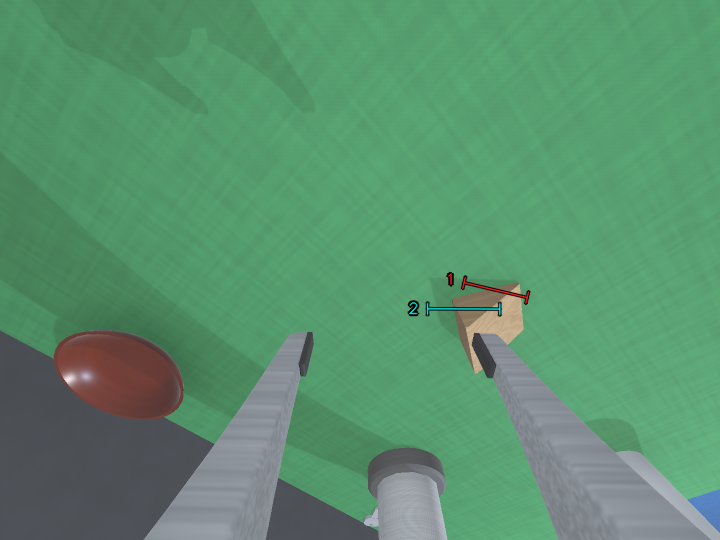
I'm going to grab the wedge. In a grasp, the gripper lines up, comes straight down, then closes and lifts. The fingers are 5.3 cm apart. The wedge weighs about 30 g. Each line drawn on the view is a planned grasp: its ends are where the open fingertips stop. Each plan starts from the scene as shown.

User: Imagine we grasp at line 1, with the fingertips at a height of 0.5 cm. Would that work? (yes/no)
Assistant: no

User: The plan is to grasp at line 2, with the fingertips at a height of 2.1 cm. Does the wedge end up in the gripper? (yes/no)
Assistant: no
